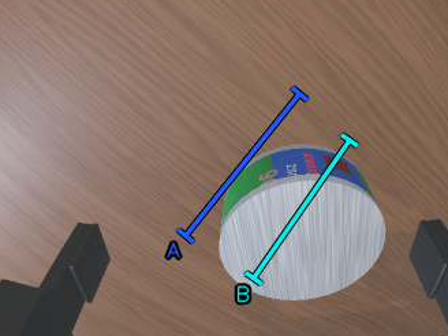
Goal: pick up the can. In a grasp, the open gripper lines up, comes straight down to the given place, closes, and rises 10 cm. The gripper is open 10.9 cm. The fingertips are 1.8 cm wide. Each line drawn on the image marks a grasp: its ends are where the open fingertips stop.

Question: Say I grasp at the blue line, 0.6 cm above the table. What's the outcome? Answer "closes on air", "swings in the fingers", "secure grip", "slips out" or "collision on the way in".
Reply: slips out
